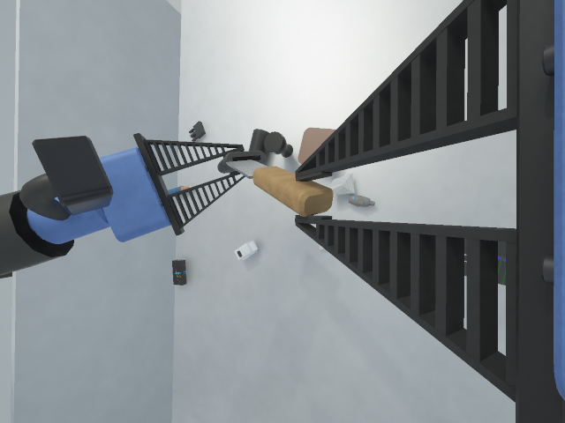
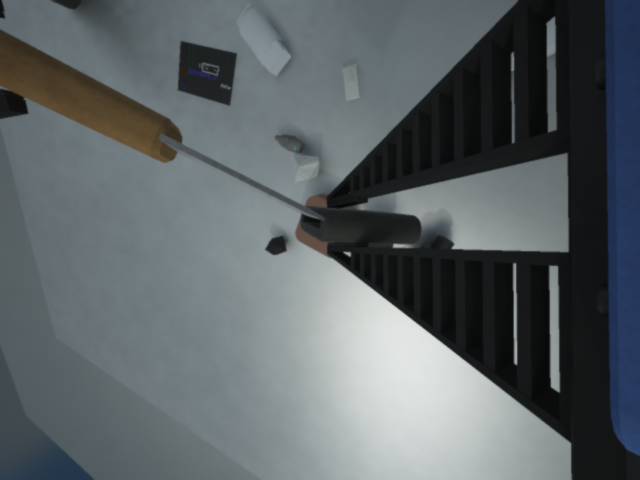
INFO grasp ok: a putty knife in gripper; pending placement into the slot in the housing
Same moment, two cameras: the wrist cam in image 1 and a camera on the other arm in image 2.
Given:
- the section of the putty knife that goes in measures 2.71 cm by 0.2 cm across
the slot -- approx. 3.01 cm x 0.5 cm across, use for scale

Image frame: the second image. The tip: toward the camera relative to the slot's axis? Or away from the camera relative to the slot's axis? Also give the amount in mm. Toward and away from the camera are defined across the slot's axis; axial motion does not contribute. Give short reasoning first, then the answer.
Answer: The second image: tip at (315, 216), slot at (310, 219)
The first image: tip at (238, 161), slot at (247, 158)
Let g be the gap along the axis, d the offset away from the second image's camera, and s the offset downward in the second image
s ≈ -1.4 mm
In the second image it looks -2.1 mm out along the axis: 0.96 g + 0.28 d = -2.1
In the first image it looks -8.2 mm out along the axis: 0.38 g + 0.85 d + 0.38 s = -8.2
Solving: g = 0.5 mm, d = -9.2 mm
Answer: toward, 9.2 mm
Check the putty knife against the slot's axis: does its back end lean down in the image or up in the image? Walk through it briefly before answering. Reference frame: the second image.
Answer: Tip at (315, 216)
50 mm back along its center line: (202, 160)
If it were straight, that would be at (191, 209)
The difference has a component of 49.8 px up in the image
At about 2.67 px/mm, that's 49.8 / 2.67 = 18.7 mm
Its back end leans asin(18.7 / 50) = 22° that way, so its tip points down in the image
Answer: up
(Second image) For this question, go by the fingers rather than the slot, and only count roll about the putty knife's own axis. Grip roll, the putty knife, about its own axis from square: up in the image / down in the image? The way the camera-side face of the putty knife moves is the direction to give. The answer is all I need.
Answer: up
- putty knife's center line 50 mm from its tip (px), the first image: (259, 172)
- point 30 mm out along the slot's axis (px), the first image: (257, 151)
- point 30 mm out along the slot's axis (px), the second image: (245, 216)
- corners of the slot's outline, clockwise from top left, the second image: (303, 212), (321, 217), (320, 229), (302, 221)
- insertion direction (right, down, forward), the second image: [0.96, 0.03, 0.28]
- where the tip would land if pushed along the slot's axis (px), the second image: (316, 217)
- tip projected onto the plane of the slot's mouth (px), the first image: (238, 161)
